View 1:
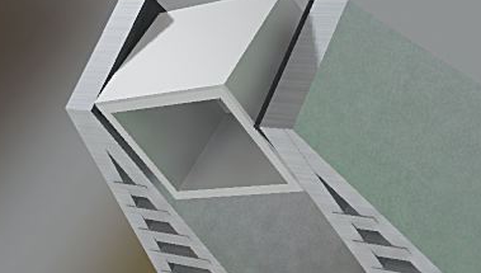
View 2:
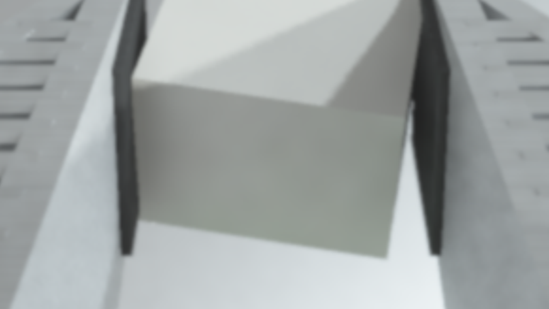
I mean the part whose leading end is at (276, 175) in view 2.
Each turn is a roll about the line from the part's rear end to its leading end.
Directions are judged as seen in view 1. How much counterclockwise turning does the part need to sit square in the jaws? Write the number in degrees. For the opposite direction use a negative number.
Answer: -10

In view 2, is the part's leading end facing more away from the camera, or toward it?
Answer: away
